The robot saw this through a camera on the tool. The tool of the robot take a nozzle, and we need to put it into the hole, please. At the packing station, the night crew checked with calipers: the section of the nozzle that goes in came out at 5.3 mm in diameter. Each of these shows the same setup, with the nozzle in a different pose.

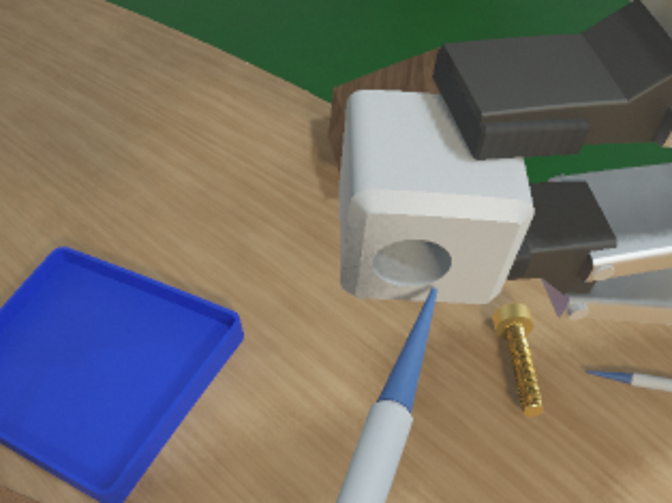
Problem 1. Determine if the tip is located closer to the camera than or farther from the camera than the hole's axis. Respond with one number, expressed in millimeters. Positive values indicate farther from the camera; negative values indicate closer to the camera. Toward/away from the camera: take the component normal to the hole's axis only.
6
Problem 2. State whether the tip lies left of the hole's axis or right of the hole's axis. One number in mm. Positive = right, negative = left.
3
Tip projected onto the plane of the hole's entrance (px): x=433, y=283

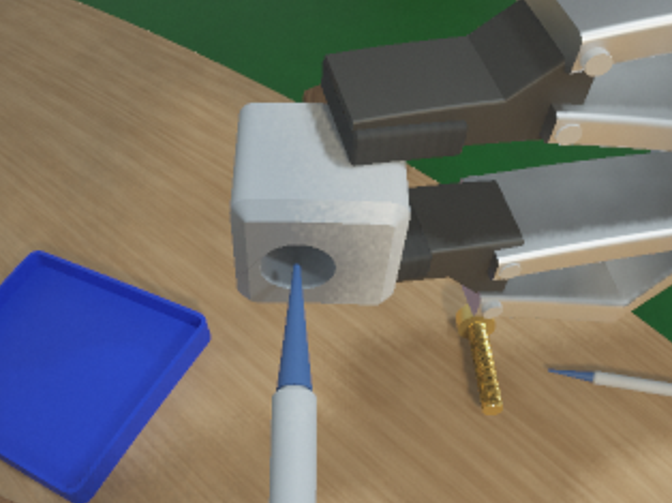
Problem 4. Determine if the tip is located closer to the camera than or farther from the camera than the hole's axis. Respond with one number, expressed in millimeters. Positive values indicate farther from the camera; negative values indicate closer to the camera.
-1
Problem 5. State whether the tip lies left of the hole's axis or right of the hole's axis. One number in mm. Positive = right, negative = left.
0
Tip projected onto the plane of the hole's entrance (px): x=296, y=265

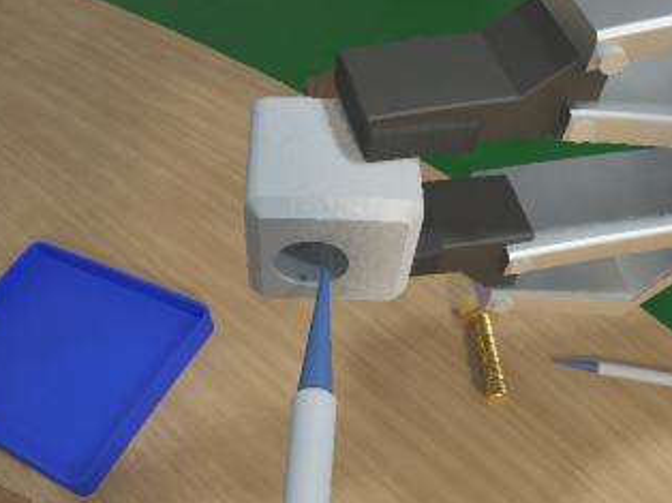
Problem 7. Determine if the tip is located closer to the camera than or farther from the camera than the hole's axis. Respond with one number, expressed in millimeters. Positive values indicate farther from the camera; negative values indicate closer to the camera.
1
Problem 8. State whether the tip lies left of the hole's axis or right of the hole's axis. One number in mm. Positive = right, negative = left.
2
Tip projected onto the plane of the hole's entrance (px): x=325, y=267

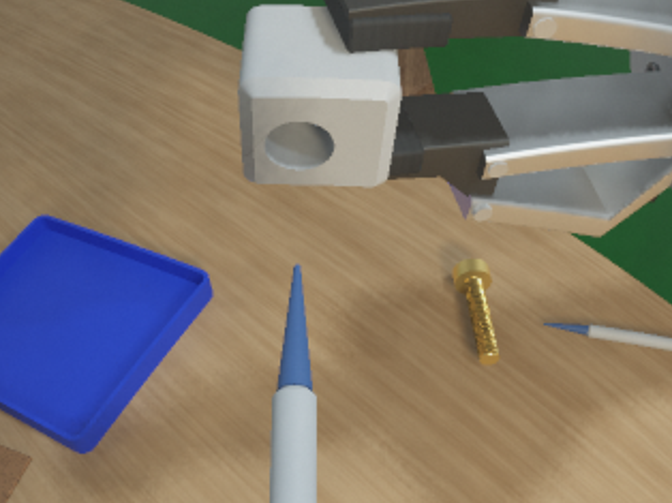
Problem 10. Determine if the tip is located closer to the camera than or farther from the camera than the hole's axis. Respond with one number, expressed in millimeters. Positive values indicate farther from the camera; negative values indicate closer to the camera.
3
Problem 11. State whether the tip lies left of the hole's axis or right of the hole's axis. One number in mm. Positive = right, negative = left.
0
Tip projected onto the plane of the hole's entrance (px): x=299, y=156

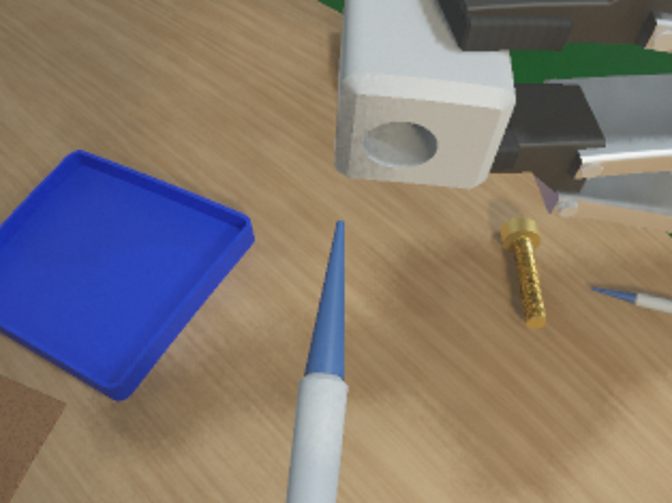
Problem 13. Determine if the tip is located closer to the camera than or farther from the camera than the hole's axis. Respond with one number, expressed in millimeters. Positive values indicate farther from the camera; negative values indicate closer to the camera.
-9
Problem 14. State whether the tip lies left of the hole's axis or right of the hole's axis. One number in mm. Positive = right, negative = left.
-9
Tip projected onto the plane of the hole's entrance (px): x=344, y=108

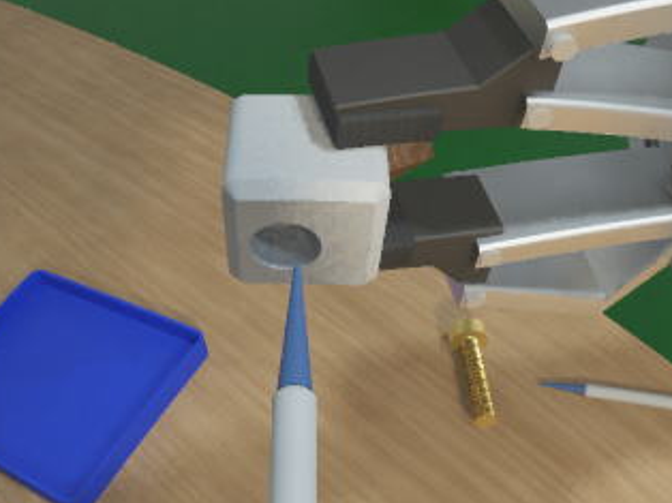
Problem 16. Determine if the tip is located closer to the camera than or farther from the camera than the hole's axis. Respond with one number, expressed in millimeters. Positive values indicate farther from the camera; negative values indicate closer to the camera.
-4
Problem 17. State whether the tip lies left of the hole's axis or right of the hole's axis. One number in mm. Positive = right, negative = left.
2
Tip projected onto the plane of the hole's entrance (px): x=298, y=231

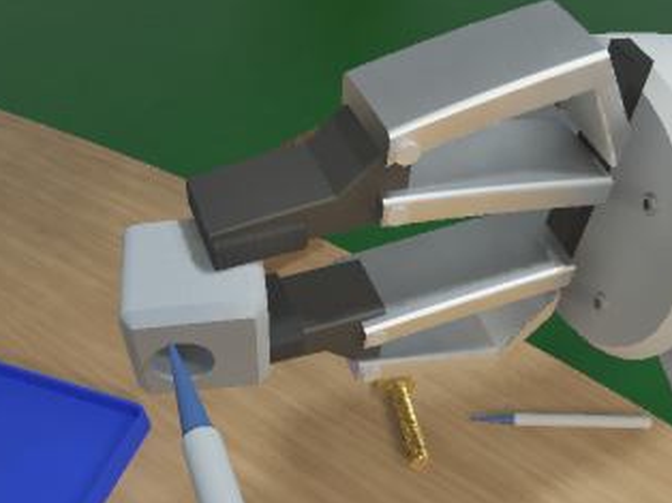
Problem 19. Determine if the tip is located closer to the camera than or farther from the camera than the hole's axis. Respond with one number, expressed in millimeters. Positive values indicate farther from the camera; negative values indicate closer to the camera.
-9
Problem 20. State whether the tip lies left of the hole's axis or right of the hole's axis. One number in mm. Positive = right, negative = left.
-2
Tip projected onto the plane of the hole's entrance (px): x=170, y=334

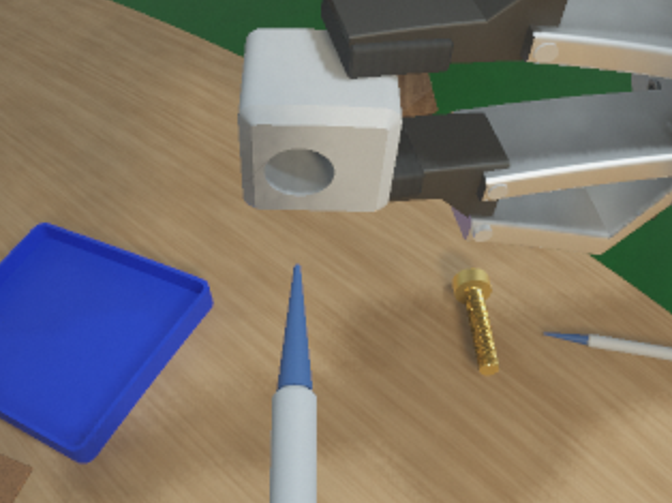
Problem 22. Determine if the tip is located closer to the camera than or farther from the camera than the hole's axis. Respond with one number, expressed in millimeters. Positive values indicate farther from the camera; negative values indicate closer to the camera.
0
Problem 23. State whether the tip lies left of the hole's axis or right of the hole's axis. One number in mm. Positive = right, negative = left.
0
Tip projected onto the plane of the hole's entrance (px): x=299, y=172
